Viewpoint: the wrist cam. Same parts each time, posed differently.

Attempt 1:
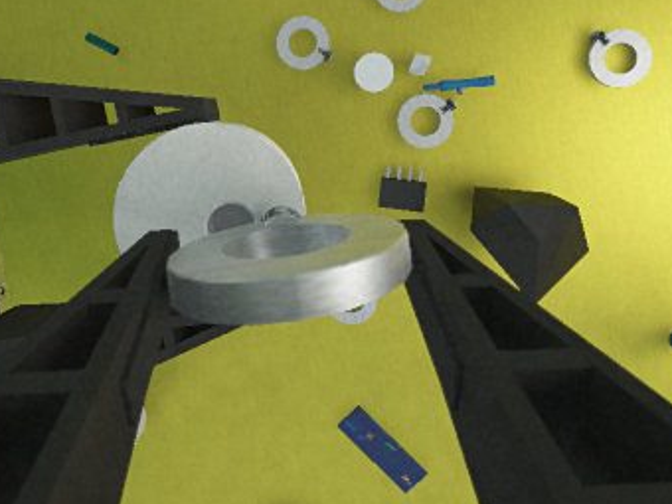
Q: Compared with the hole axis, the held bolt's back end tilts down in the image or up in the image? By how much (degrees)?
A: Up, 1.7 deg
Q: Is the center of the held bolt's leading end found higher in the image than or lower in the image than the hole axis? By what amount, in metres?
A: 0.000 m
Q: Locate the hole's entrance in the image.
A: (230, 227)
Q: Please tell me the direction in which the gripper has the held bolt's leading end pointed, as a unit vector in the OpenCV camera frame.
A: [-0.07, -0.01, 1.00]
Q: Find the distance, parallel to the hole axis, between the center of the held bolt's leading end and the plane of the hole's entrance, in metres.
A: Hard to tell when looking along the axis: probably 0.000 to 0.006 m. A side view would help.

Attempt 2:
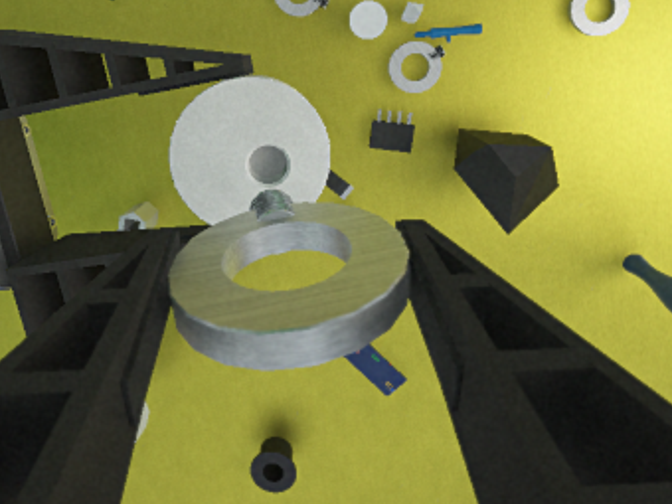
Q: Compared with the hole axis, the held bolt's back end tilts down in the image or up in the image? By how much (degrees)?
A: Down, 6.0 deg
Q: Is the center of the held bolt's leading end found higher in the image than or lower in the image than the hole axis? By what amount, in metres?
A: Lower, 0.004 m
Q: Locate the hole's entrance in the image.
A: (268, 165)
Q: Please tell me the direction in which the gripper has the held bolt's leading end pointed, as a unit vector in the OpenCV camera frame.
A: [-0.16, -0.26, 0.95]
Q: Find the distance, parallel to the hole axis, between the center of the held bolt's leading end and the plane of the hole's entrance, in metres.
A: Hard to tell when looking along the axis: probably 0.016 to 0.029 m. A side view would help.

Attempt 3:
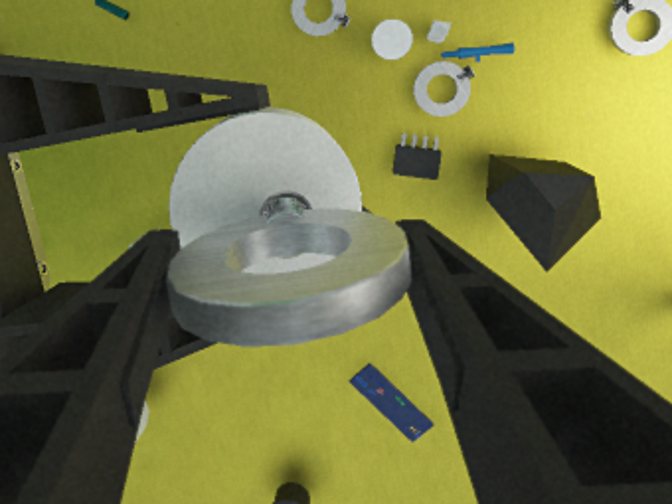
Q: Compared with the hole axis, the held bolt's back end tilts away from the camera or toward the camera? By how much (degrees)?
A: Away, 0.4 deg
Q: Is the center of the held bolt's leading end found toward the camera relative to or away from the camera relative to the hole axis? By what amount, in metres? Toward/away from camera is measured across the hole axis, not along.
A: 0.000 m
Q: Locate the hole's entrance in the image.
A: (286, 217)
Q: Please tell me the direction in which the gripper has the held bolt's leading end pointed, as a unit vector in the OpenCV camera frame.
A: [-0.02, -0.13, 0.99]
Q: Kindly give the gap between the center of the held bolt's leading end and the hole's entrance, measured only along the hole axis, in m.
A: 0.001 m
